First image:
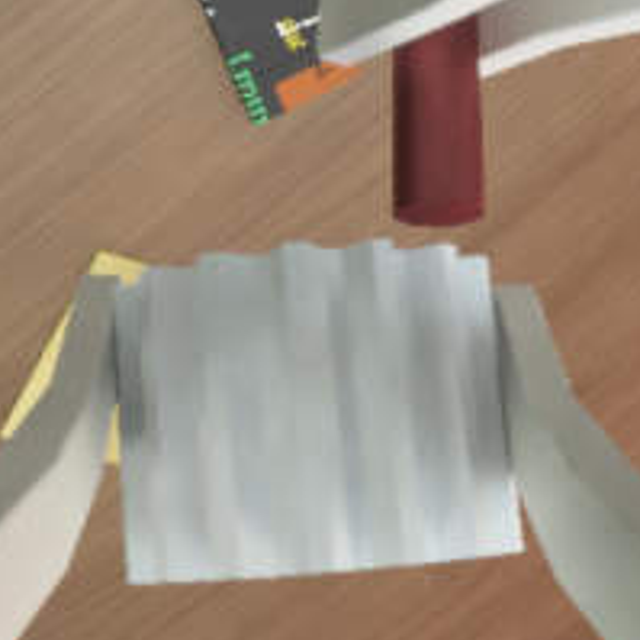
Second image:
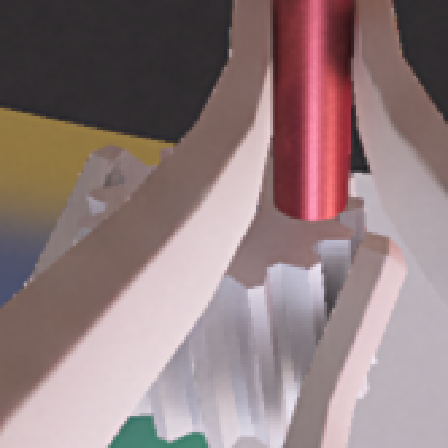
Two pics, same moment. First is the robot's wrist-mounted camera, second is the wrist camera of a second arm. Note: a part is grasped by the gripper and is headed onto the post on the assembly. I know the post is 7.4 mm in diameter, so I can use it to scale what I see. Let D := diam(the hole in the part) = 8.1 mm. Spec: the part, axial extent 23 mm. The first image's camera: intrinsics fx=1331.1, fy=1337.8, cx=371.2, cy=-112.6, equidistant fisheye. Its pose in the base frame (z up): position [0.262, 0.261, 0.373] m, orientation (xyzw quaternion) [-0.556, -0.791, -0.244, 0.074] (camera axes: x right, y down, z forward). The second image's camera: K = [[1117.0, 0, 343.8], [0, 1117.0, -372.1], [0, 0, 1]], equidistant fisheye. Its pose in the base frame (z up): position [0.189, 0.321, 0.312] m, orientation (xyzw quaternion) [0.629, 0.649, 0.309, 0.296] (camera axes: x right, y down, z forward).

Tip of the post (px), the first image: x=438, y=215
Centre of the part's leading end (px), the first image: x=300, y=287
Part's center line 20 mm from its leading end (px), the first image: x=322, y=538
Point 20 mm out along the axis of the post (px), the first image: x=442, y=463
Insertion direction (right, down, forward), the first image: [0.00, -0.87, 0.49]
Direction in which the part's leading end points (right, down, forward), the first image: [-0.10, -0.87, 0.48]
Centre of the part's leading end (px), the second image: x=220, y=207
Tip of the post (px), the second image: x=310, y=198
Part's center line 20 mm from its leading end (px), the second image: x=240, y=347
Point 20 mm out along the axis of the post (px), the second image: x=309, y=342
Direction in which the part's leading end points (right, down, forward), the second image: [-0.06, -1.00, -0.08]
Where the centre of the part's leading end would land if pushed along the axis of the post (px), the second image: x=219, y=162
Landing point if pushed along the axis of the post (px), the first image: x=301, y=215
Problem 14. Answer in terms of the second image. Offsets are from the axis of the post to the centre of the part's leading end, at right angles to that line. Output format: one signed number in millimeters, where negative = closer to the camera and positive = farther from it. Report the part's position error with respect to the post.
6
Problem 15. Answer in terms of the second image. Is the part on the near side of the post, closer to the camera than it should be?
No
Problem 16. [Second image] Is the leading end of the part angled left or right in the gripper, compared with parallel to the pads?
Left
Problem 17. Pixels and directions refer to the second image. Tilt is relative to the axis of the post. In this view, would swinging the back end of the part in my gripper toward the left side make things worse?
No
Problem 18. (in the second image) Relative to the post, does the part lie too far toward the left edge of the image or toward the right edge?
It lies too far toward the left edge.
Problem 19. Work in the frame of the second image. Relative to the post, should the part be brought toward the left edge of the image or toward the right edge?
It should be brought toward the right edge.
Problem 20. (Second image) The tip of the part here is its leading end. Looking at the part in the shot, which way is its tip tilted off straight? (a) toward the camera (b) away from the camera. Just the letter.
b
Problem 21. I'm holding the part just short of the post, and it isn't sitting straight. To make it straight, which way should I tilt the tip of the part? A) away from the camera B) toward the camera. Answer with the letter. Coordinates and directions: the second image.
B
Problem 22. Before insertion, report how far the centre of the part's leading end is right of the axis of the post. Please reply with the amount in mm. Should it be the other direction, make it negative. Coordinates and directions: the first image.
-11
